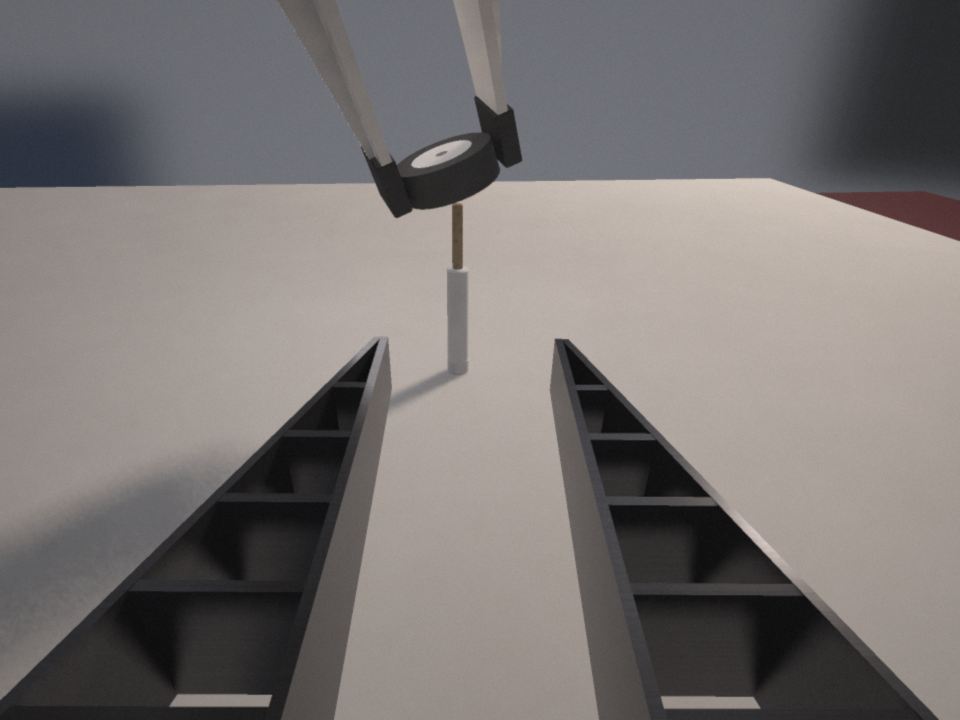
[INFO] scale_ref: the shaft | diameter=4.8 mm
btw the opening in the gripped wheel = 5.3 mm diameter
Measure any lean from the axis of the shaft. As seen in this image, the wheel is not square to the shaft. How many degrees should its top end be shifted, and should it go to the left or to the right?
19.2 degrees, to the right
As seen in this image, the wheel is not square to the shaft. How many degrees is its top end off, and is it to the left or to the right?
19.2 degrees, to the left
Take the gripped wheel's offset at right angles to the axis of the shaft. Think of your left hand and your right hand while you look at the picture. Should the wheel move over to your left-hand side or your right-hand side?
It should move over to the right-hand side.
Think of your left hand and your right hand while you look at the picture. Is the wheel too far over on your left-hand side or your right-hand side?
It's too far over on the left-hand side.
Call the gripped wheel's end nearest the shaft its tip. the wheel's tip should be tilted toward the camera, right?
yes
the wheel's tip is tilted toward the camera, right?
no
